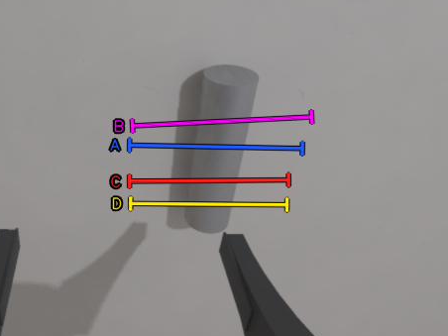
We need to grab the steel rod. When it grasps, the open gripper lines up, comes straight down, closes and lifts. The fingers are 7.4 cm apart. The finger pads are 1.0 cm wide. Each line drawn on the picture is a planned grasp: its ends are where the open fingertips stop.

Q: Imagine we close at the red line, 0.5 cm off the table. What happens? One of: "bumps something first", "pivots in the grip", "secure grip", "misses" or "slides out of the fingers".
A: secure grip
